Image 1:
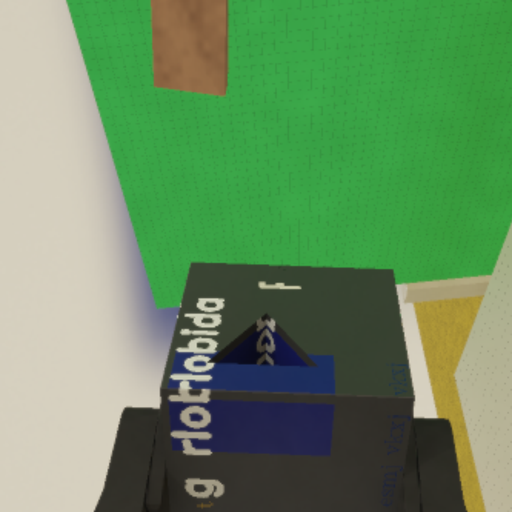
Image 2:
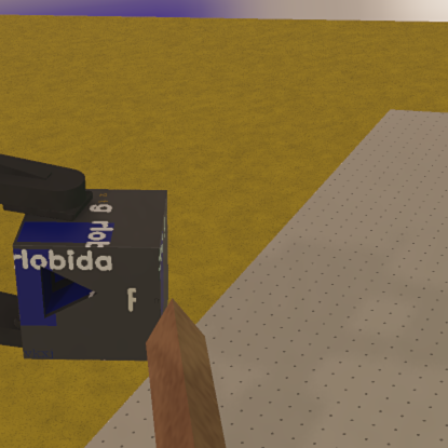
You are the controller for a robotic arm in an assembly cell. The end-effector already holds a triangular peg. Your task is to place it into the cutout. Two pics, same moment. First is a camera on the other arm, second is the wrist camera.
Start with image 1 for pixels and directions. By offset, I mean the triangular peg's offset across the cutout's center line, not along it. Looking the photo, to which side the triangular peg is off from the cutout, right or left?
Left
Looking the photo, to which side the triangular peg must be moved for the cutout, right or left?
Right
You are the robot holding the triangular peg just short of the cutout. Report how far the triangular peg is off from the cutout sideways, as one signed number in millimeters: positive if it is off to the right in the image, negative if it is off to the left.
-7.4 mm
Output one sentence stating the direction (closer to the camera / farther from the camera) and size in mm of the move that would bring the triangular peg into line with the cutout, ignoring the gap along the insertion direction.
Move it 26.3 mm closer to the camera.
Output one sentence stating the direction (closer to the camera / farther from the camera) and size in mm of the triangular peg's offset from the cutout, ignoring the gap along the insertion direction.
The triangular peg is 26.3 mm farther from the camera.
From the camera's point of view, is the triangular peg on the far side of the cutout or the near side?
The far side
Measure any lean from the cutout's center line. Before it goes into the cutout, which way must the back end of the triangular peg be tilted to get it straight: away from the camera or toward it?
The back end must be tilted 8° toward the camera.
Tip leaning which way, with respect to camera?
Toward the camera.
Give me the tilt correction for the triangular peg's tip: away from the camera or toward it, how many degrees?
Away from the camera, 8°
